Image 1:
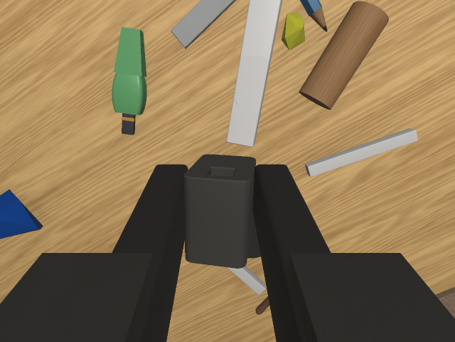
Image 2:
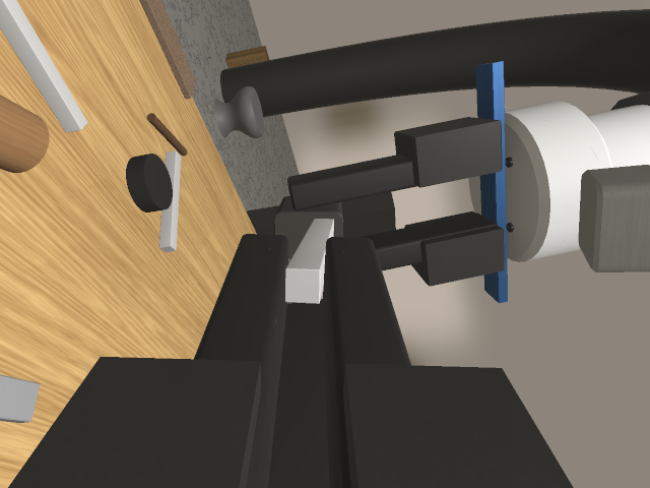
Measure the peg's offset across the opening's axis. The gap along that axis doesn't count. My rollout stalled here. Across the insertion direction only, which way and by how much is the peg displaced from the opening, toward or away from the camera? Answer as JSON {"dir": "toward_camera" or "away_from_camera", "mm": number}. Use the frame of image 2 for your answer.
{"dir": "toward_camera", "mm": 6.9}

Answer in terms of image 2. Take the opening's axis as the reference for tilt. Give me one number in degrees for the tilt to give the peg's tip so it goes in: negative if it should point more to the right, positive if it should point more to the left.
+3°

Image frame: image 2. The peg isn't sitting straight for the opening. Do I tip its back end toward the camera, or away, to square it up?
Away
